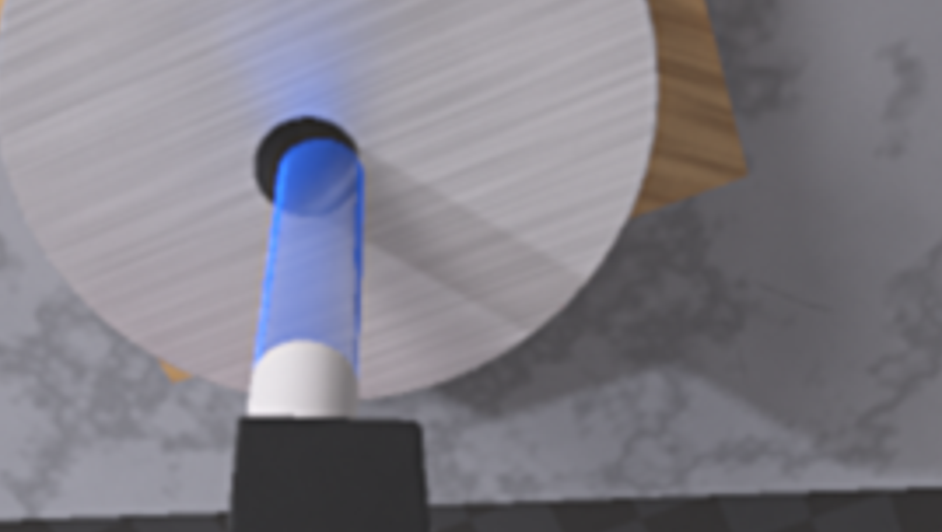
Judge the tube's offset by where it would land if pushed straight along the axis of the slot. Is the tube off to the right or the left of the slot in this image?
The right

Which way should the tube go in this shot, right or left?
It should go left.

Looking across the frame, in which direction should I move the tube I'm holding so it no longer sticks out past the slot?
To the left.

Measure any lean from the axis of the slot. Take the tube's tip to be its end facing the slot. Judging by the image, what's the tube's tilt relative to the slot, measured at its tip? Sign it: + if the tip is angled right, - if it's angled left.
2°

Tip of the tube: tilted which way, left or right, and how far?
2° to the right

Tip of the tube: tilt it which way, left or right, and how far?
2° to the left

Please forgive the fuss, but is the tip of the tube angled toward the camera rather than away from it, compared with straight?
Yes

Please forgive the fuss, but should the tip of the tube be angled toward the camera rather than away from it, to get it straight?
No

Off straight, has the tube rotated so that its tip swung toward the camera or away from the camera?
Toward the camera
